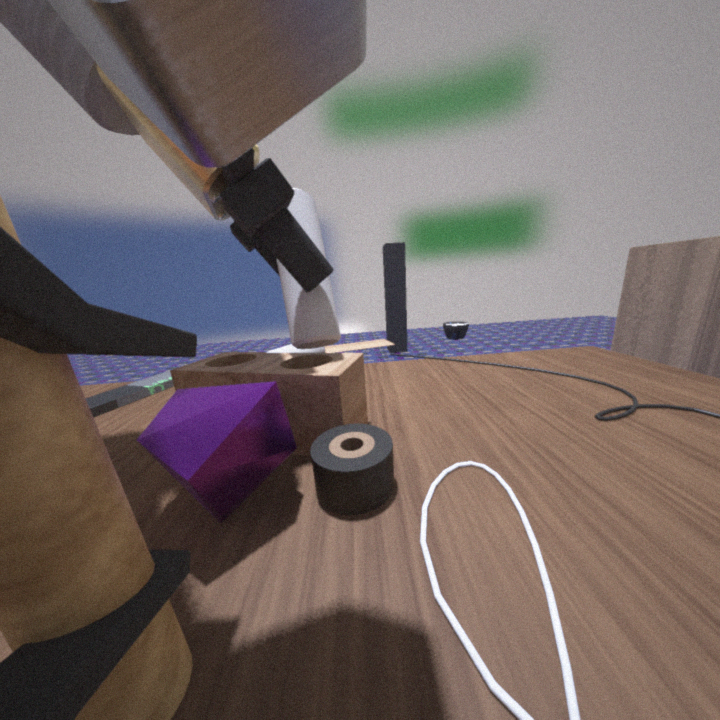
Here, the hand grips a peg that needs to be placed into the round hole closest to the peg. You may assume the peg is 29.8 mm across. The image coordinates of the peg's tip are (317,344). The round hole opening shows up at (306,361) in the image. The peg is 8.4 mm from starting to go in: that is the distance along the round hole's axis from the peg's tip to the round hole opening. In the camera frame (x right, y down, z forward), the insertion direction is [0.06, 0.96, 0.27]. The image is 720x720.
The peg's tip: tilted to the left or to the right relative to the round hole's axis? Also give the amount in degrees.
right, 3°
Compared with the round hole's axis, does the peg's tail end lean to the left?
yes
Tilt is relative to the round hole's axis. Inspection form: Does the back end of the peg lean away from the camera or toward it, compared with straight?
The back end leans 22° away from the camera.
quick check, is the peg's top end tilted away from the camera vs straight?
yes
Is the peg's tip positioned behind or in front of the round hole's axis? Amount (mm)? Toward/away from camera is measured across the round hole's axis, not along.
Can't tell exactly from this view: probably between 2 mm in front and 9 mm behind. I'd look again from closer, or from another side.
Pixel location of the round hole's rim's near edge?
(307,368)
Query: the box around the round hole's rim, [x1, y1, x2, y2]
[280, 354, 332, 369]
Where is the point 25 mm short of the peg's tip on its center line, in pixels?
(310,304)
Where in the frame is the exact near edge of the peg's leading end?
(317,340)
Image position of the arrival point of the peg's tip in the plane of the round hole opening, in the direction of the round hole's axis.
(319,357)
